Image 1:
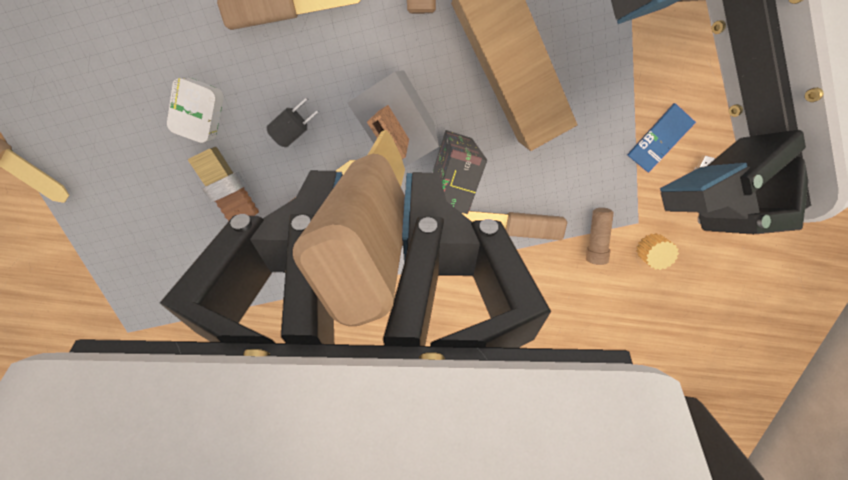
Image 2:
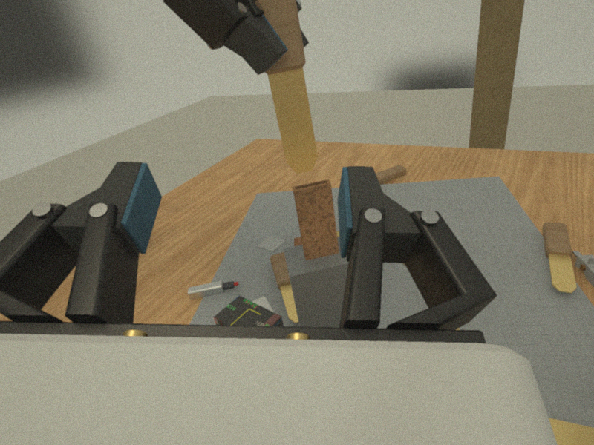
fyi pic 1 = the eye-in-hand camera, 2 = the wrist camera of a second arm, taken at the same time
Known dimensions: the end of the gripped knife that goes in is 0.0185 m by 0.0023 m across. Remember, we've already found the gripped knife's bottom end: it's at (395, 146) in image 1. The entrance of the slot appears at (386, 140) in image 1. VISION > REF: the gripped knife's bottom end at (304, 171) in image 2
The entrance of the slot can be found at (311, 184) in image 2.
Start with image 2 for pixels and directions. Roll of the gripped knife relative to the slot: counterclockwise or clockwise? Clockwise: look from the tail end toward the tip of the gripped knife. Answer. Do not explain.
clockwise
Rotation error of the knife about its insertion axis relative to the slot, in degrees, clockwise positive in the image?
+7
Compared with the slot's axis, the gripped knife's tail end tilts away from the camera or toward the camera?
away
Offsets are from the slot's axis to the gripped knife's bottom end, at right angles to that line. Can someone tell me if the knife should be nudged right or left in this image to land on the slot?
It should be nudged right.
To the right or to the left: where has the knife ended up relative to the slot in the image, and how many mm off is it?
To the left, 3.0 mm
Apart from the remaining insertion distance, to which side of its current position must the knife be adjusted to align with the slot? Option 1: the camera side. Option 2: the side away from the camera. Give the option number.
2
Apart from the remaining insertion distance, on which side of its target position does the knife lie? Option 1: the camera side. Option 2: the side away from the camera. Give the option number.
1
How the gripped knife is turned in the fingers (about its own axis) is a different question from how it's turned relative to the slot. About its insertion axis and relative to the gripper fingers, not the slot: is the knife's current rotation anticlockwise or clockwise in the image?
anticlockwise
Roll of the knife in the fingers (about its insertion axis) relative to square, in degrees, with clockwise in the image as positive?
-25°
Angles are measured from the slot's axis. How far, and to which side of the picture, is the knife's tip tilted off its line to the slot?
2° to the right
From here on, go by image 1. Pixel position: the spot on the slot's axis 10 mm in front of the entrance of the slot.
(384, 143)
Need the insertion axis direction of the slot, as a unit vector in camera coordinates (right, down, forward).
[-0.02, -0.38, 0.92]
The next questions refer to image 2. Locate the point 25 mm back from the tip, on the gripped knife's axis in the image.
(296, 130)
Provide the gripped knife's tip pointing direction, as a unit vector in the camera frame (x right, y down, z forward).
[0.19, 0.87, 0.46]
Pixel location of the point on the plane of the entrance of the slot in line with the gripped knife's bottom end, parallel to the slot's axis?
(306, 188)
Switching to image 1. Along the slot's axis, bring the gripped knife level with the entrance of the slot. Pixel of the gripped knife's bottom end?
(396, 142)
